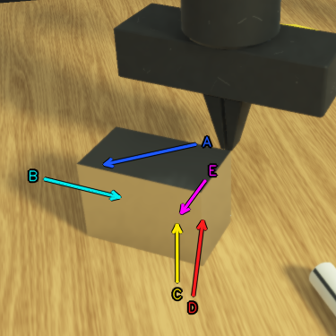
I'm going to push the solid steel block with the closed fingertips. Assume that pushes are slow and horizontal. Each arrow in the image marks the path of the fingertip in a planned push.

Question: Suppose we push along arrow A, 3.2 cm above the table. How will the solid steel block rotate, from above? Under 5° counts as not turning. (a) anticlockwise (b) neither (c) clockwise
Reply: a
